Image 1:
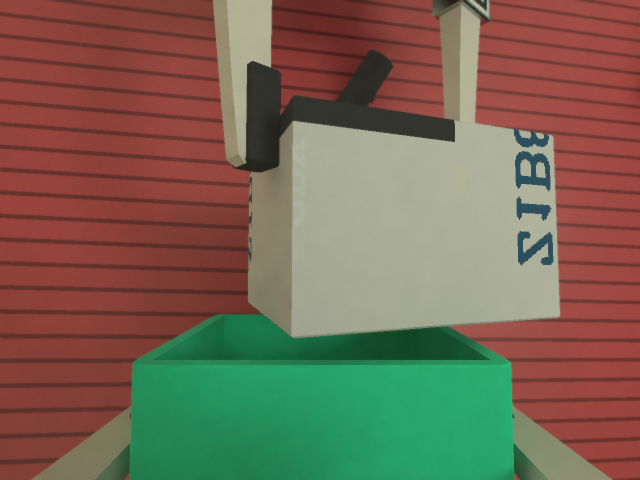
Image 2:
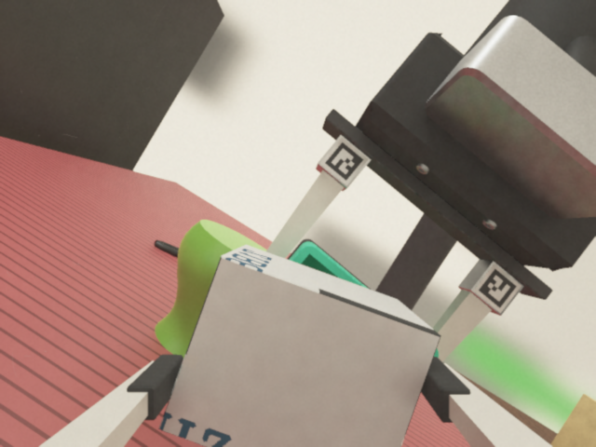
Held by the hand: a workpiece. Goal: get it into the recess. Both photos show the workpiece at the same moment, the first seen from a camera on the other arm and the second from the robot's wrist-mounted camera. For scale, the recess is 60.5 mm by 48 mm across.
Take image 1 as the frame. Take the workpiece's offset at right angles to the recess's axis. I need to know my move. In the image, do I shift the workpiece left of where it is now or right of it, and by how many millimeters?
Left of it, 15 mm

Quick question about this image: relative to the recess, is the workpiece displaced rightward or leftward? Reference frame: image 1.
It's displaced rightward.

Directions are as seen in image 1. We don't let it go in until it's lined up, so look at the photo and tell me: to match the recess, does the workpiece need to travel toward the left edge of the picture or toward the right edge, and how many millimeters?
Toward the left edge, 15 mm
